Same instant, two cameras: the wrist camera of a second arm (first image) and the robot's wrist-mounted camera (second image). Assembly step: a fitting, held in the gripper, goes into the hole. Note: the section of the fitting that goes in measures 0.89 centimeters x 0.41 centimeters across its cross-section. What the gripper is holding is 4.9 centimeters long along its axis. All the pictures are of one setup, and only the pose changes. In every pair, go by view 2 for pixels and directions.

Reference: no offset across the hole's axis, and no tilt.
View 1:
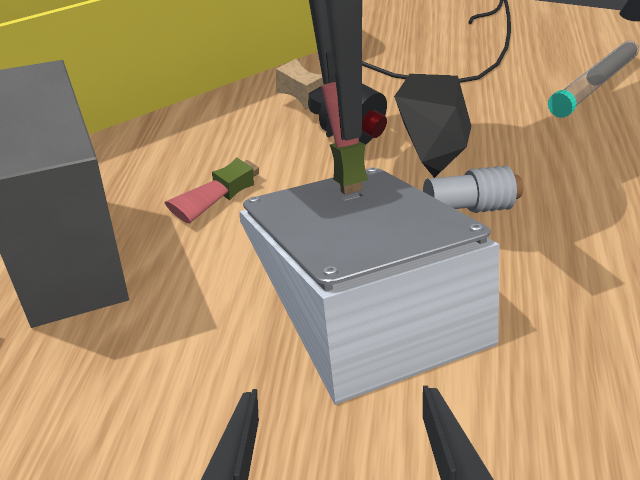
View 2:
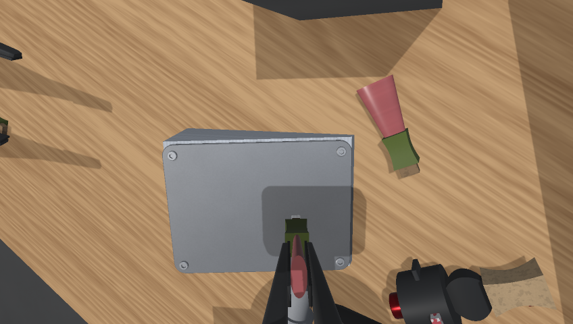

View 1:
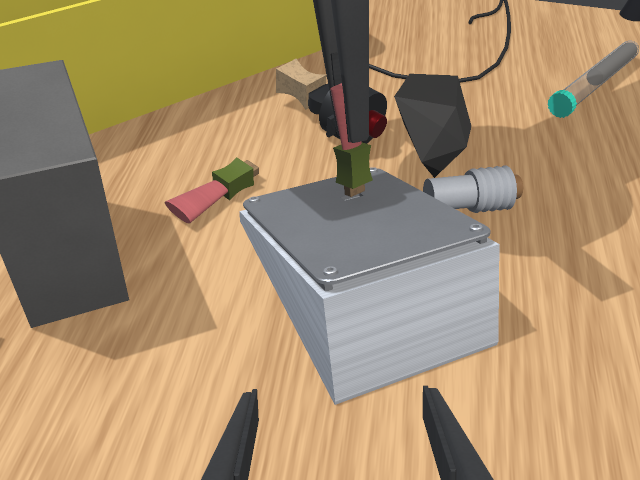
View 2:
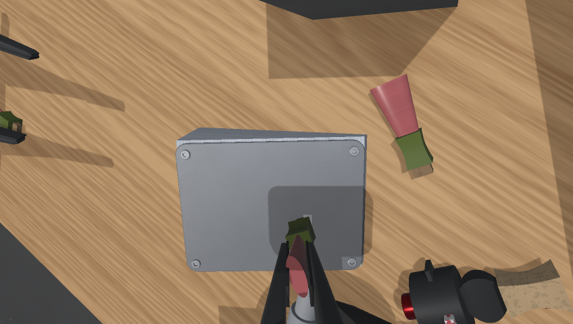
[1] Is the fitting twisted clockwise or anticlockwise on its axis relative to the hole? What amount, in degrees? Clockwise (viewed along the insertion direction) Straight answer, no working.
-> 16.7° anticlockwise
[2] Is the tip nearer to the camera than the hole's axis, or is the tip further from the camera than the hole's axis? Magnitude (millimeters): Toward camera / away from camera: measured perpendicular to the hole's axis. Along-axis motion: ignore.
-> 0.0 mm
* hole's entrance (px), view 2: (307, 223)

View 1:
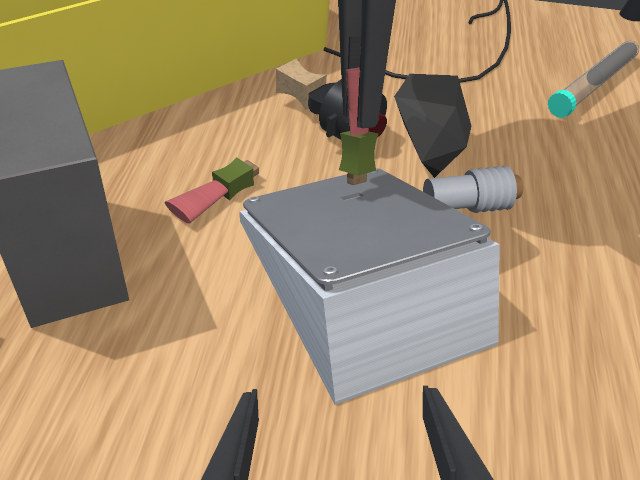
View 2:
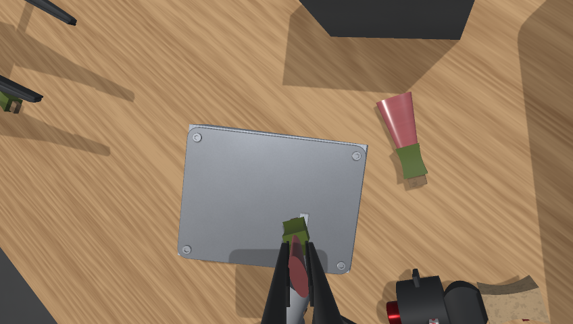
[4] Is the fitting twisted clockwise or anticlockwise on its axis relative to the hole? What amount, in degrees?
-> 22.3° anticlockwise
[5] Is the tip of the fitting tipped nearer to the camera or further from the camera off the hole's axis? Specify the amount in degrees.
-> 7.3° nearer
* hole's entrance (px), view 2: (304, 220)

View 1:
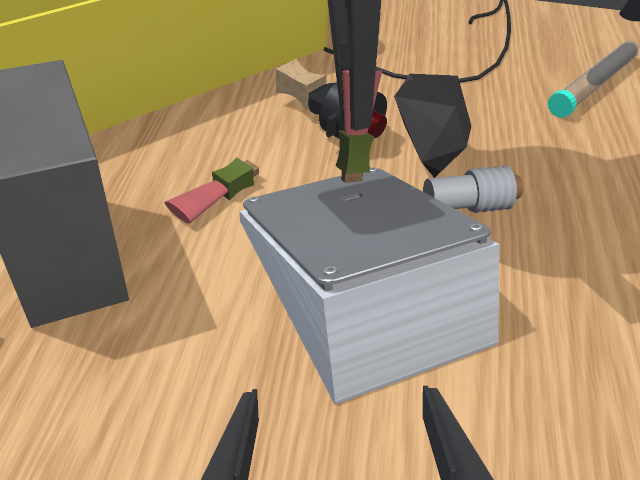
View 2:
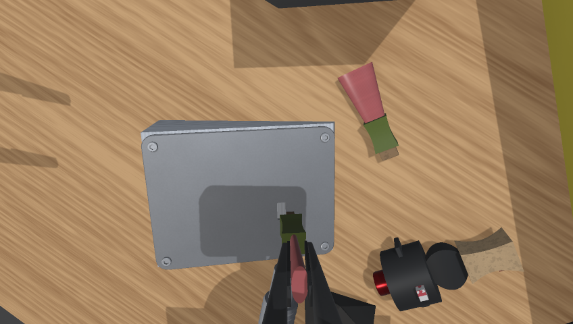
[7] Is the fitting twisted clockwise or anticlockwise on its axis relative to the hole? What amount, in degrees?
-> 0.0°
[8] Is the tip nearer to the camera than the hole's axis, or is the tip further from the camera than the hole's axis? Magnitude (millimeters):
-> 3.0 mm further
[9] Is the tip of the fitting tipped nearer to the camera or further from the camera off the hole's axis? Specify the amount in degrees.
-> 7.0° nearer
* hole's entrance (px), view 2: (281, 211)

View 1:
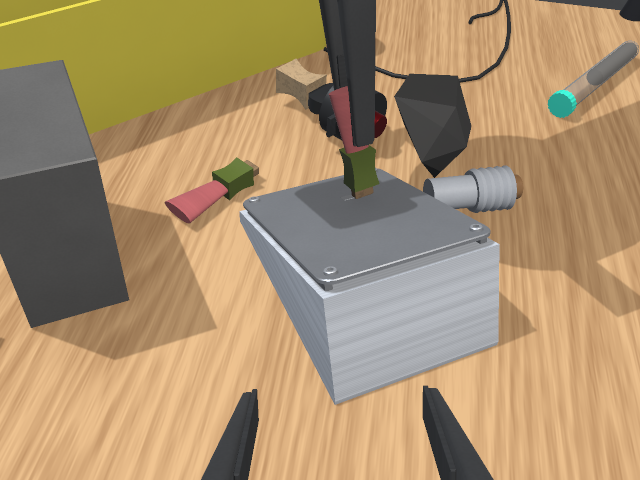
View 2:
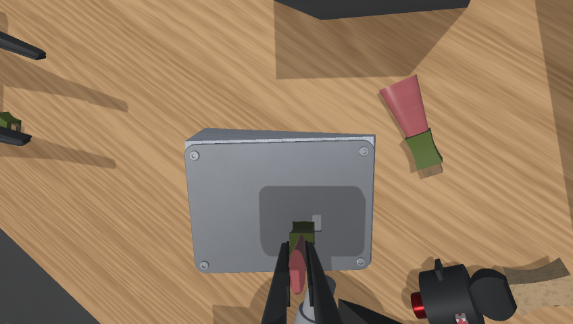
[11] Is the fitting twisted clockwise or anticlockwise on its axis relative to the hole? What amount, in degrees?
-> 0.0°
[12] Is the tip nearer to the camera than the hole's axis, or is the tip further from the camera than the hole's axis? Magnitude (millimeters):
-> 1.1 mm further
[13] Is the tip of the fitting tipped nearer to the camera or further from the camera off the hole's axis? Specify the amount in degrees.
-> 5.6° further
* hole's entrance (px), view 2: (317, 223)

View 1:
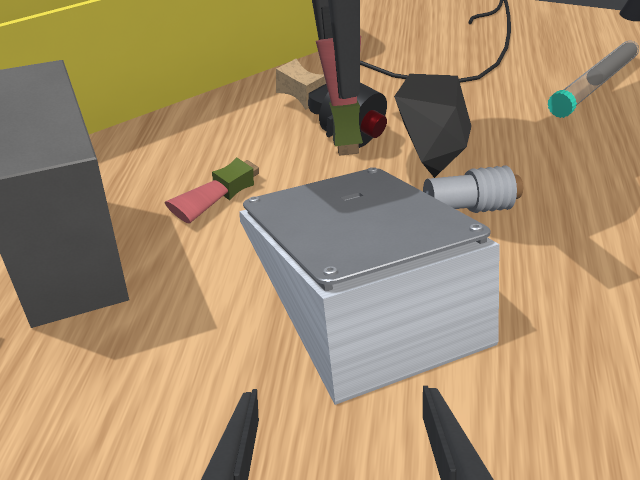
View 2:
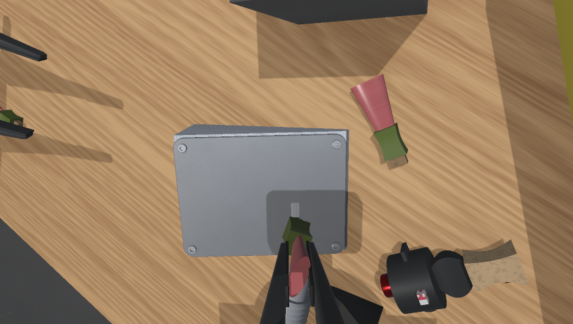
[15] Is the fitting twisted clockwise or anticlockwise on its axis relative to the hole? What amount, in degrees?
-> 20.1° clockwise
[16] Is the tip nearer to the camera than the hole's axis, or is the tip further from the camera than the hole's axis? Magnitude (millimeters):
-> 0.2 mm further
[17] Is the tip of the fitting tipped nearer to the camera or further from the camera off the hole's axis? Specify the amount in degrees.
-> 0.0°
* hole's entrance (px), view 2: (295, 210)
